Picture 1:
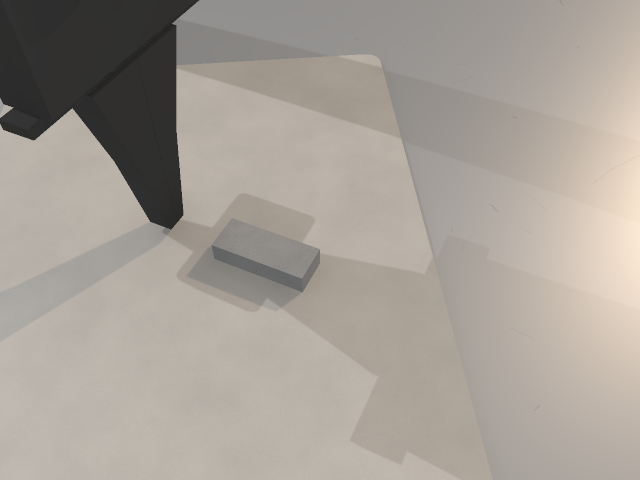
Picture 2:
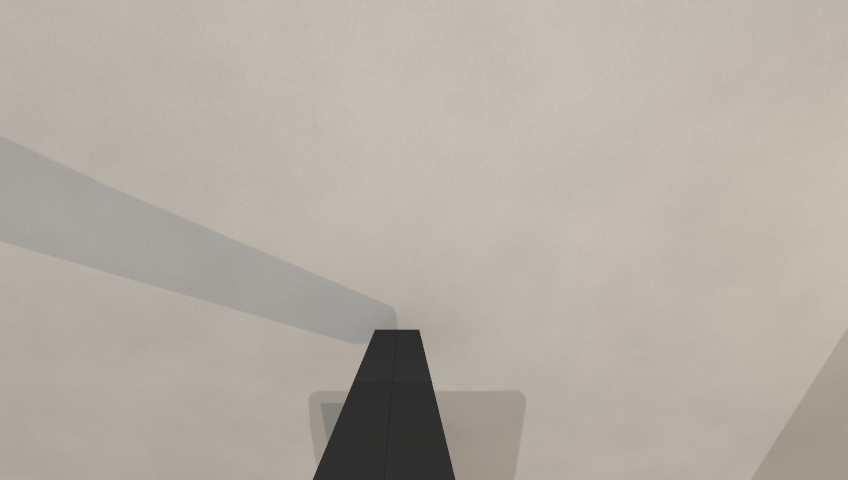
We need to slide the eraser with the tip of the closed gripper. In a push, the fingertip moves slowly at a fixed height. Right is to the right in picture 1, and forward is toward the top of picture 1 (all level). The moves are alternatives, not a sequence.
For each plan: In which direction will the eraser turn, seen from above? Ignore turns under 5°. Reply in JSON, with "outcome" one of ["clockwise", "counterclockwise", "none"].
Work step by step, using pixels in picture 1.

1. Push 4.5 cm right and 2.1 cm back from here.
Center of mass: [266, 254]
Path: [167, 220] to [239, 246]
The line of the push goes through the center of mass.
That leaves almost no lever to turn it.
Answer: {"outcome": "none"}

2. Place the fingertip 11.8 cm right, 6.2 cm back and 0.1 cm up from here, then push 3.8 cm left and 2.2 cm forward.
Center of mass: [266, 254]
Path: [373, 304] to [301, 272]
Looking along the push, its line passes 0.1 cm left of the center of mass.
That leaves almost no lever to turn it.
Answer: {"outcome": "none"}

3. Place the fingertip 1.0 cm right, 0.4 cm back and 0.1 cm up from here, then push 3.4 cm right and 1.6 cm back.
Center of mass: [266, 254]
Path: [183, 223] to [239, 244]
Looking along the push, its line passes 0.1 cm left of the center of mass.
That leaves almost no lever to turn it.
Answer: {"outcome": "none"}

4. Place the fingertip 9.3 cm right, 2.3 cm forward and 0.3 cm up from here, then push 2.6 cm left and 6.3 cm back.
Center of mass: [266, 254]
Path: [324, 189] to [278, 270]
Looking along the push, its line passes 1.1 cm left of the center of mass.
Pushing on the left turns it clockwise.
Answer: {"outcome": "clockwise"}

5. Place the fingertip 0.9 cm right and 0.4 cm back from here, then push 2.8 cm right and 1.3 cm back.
Center of mass: [266, 254]
Path: [182, 225] to [228, 242]
The line of the push goes through the center of mass.
That leaves almost no lever to turn it.
Answer: {"outcome": "none"}

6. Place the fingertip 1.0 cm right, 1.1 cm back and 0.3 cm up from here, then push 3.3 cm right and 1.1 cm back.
Center of mass: [266, 254]
Path: [180, 231] to [235, 245]
The line of the push goes through the center of mass.
That leaves almost no lever to turn it.
Answer: {"outcome": "none"}
